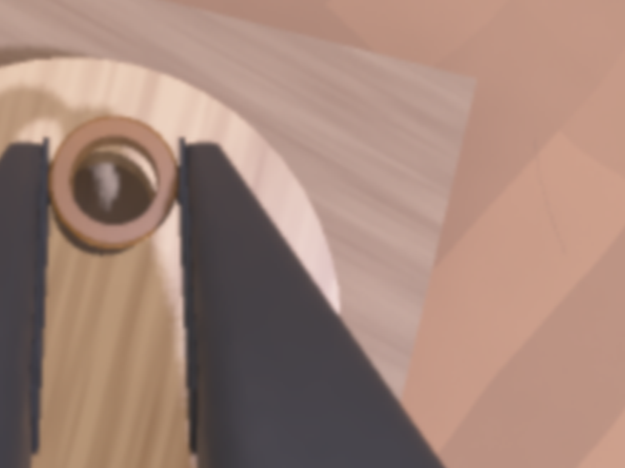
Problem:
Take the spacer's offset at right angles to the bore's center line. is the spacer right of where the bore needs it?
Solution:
yes
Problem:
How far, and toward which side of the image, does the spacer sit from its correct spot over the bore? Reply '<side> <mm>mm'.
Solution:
right 1.3mm
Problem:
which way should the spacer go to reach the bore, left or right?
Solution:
left
